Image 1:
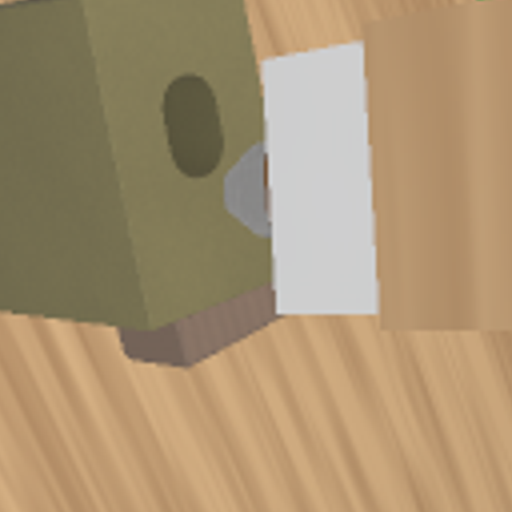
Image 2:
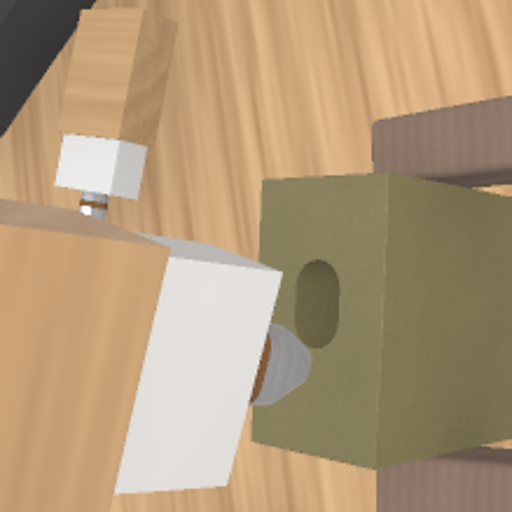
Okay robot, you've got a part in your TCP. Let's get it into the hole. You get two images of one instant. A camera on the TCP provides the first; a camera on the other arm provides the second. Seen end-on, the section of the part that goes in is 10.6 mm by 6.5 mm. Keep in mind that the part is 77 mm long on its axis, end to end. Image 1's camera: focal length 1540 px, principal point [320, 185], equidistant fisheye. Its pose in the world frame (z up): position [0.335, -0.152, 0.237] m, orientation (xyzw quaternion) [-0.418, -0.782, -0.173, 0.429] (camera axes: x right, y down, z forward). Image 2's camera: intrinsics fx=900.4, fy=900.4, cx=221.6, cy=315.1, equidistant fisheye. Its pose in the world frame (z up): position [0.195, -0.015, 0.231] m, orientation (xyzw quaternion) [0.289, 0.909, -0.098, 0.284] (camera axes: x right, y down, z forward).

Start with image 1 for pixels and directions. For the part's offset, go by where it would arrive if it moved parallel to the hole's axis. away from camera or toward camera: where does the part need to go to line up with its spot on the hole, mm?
toward camera, 3 mm
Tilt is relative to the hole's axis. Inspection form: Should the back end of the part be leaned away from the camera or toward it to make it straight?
The back end should be leaned 2° away from the camera.
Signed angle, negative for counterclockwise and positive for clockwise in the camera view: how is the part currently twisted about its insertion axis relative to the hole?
13°
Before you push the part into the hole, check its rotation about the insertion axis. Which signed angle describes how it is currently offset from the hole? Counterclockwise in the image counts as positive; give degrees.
-13°
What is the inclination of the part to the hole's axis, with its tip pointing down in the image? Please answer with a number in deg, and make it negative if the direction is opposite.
+4
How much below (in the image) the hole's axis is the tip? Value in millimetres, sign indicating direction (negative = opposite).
+8
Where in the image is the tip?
[234, 192]
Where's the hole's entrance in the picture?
[193, 126]
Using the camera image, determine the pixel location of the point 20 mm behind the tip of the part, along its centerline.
[351, 181]
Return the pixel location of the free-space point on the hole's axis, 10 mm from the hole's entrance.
[250, 123]
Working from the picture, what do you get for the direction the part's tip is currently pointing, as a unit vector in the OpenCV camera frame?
[-0.65, 0.06, 0.75]
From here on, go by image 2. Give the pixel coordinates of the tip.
[301, 365]
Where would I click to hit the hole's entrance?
[316, 304]
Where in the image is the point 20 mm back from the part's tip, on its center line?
[183, 361]
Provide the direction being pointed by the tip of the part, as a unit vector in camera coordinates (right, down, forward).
[0.75, 0.06, 0.66]
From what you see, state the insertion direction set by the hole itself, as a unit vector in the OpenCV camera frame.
[0.74, -0.01, 0.67]
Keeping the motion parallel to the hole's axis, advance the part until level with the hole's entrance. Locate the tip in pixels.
[319, 364]
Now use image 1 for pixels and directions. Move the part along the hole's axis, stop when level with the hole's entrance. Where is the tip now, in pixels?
[214, 192]
